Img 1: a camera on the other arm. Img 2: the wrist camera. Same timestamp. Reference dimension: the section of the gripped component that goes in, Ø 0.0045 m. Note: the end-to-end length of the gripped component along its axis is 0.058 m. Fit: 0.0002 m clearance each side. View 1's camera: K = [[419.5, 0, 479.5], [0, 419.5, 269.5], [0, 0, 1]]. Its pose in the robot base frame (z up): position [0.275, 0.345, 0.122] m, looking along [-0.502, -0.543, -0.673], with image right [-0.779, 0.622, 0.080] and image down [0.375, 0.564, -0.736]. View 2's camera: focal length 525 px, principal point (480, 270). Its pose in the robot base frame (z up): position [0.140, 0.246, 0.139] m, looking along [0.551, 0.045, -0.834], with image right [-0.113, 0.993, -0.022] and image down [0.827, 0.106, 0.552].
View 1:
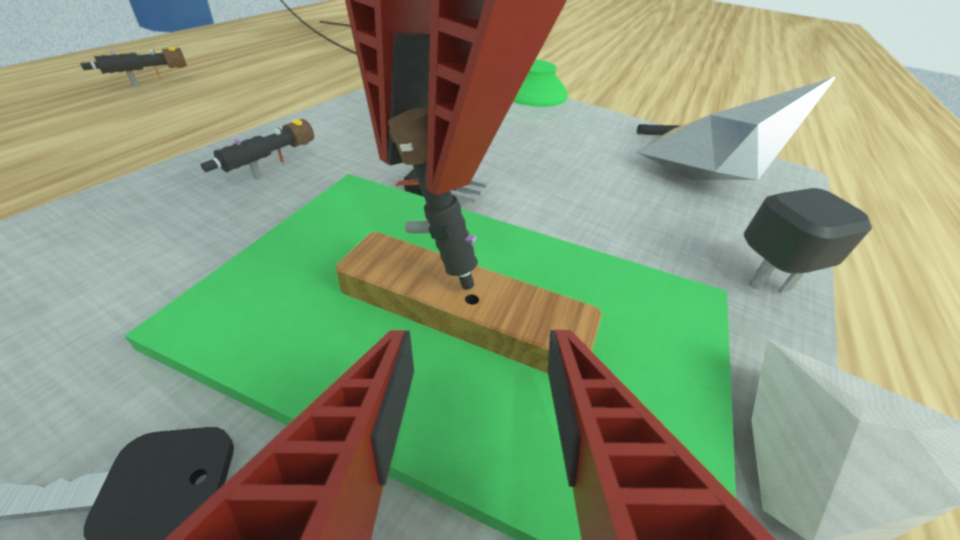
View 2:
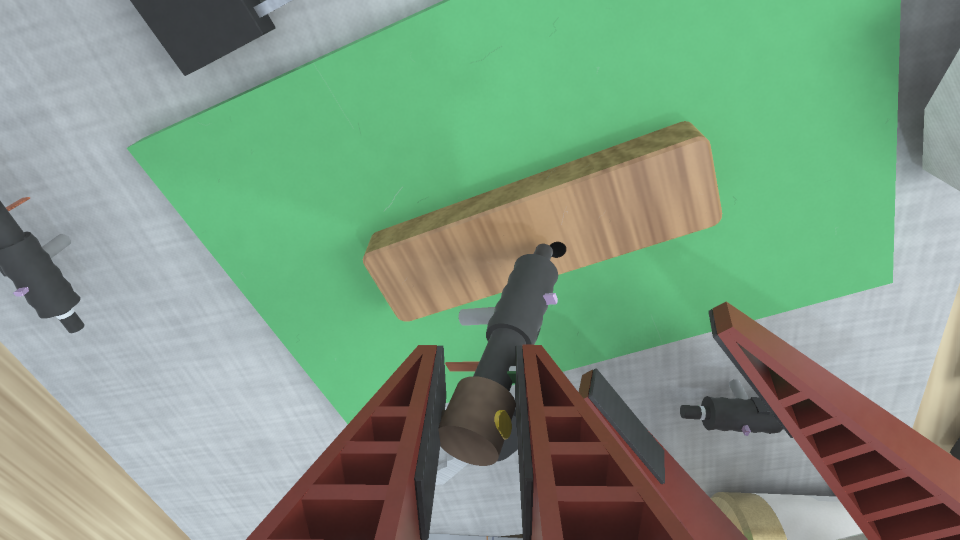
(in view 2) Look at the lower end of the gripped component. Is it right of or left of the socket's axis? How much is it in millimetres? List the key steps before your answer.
Tip at (544, 250), socket at (557, 249)
Gap along the axis ≈ 2.8 mm
Pushed straight in, it lands at (543, 244)
Its miss has a component of 12.3 px left
Scale that way ≈ 3.83 px/mm
Offset = 12.3 / 3.83 = 3.2 mm
=> 3.2 mm left
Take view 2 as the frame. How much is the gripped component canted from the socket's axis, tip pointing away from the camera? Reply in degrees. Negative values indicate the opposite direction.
-5
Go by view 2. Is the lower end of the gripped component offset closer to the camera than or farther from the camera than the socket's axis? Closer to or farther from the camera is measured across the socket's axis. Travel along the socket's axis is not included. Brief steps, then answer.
View 2: tip at (544, 250), socket at (557, 249)
View 1: tip at (468, 285), socket at (472, 299)
Let g be the gap along the axis, d the offset away from view 2's camera, and s the offset to the right in view 2
s ≈ -3.2 mm
In view 2 it looks -0.5 mm out along the axis: 0.53 g + 0.85 d + 0.02 s = -0.5
In view 1 it looks 4.5 mm out along the axis: 0.69 g - 0.63 d - 0.35 s = 4.5
Solving: g = 2.8 mm, d = -2.3 mm
=> Closer
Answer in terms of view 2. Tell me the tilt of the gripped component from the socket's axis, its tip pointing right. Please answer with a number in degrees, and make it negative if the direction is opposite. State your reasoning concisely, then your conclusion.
Tip at (544, 250)
50 mm back along its center line: (481, 409)
If it were straight, that would be at (567, 395)
The difference has a component of 89.5 px left
At about 5.38 px/mm, that's 89.5 / 5.38 = 16.6 mm
Its tail end leans asin(16.6 / 50) = 19° that way, so its tip points right
=> +19
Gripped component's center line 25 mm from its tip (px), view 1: (447, 223)
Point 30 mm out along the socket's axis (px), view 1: (479, 228)
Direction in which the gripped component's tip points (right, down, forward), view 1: [0.25, 0.79, 0.56]
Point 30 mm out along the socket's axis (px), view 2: (570, 321)
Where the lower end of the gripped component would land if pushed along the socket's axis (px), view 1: (467, 291)
